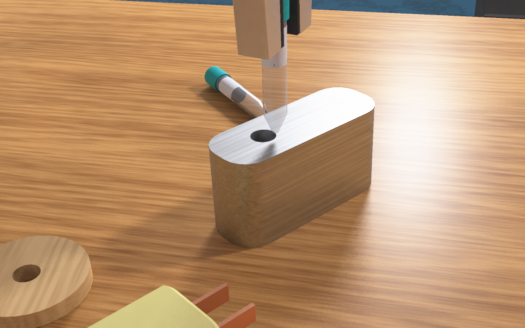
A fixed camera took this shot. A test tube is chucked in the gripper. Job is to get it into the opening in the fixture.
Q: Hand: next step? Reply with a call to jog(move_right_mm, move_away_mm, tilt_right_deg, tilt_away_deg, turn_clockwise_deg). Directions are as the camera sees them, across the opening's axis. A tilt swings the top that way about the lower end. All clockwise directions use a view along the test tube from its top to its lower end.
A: jog(-4.4, 2.1, -1, 0, 0)

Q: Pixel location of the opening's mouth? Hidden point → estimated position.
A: (263, 135)

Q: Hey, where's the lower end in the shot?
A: (275, 132)

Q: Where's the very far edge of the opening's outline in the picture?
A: (263, 129)

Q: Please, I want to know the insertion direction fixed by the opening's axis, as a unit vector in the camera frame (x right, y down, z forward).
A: [0.04, 0.85, 0.52]

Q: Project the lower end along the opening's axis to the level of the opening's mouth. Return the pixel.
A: (275, 138)

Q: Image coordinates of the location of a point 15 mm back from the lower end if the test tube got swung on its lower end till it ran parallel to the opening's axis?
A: (274, 93)
